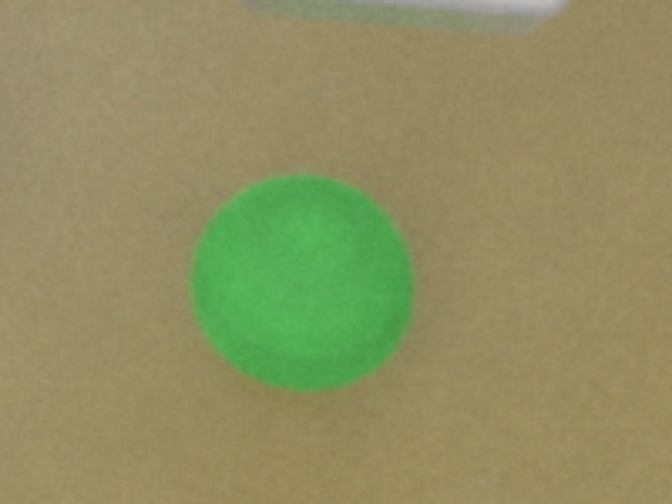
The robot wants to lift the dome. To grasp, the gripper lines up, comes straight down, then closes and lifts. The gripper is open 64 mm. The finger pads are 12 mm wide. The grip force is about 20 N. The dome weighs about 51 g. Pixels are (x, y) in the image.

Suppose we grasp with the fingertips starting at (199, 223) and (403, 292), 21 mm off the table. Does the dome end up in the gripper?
No.
